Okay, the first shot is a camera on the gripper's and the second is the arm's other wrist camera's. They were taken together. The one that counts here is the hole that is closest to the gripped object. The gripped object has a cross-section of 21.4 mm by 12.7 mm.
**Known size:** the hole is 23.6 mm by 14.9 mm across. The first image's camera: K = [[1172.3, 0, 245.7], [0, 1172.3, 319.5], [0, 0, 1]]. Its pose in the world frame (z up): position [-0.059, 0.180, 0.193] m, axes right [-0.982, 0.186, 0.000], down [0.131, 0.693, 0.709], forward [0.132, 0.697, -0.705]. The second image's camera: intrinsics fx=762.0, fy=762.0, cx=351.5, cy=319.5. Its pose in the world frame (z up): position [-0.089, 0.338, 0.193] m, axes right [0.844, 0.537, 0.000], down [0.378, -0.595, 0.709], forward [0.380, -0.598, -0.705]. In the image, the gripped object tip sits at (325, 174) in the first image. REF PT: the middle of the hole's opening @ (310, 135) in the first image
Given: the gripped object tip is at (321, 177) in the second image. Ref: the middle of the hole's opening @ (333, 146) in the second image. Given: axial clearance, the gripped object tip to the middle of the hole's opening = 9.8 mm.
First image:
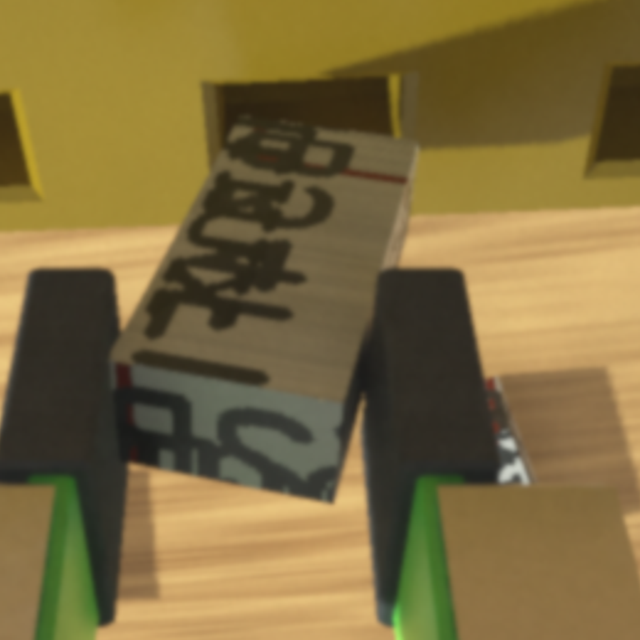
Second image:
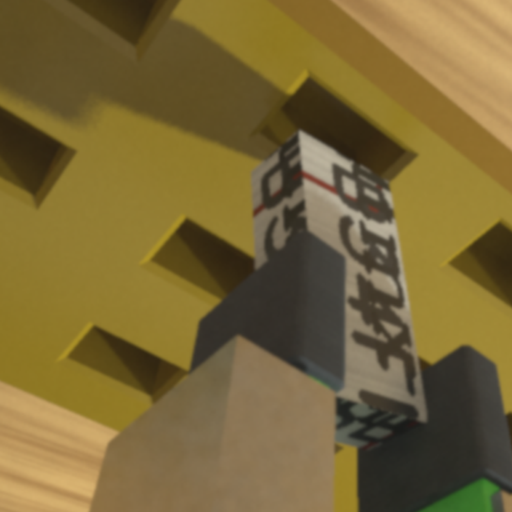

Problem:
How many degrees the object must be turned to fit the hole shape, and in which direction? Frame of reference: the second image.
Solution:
3° counterclockwise

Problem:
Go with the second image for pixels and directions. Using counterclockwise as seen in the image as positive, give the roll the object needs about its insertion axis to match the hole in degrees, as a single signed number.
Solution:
3

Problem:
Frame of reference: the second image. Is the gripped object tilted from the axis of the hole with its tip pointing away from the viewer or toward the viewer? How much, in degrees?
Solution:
15° toward

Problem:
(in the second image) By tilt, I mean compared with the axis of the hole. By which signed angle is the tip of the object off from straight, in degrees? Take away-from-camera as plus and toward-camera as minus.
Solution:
-15°

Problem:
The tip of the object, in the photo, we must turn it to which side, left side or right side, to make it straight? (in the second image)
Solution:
right

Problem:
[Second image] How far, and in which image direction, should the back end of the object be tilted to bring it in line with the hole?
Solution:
7° to the left
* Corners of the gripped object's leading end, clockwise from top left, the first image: (240, 116), (419, 140), (408, 231), (239, 205)
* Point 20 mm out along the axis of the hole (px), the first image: (316, 238)
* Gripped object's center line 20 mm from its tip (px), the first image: (288, 267)
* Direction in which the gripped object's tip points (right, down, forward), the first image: [0.25, -0.60, 0.76]
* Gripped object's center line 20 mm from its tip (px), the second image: (331, 271)
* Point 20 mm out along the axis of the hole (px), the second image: (331, 212)
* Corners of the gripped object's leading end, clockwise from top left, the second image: (250, 171), (298, 130), (389, 182), (341, 217)
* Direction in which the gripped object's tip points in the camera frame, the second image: [-0.10, -0.86, 0.49]
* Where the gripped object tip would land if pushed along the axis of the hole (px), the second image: (323, 146)
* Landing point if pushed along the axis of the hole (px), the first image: (321, 126)

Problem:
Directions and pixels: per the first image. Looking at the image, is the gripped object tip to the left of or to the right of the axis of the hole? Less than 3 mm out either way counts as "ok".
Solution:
ok

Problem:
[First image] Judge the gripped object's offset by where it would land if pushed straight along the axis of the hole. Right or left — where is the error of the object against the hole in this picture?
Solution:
Right

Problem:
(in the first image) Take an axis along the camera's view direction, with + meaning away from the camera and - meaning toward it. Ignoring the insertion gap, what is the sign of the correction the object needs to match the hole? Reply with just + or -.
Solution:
+
